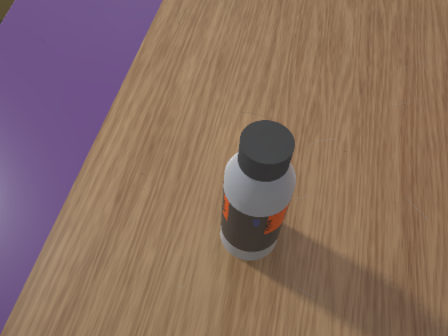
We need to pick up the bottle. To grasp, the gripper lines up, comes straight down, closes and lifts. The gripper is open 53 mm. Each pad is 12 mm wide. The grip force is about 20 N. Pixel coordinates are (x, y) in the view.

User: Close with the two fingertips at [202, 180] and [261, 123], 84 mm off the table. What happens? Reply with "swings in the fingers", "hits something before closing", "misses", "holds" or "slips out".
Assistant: slips out
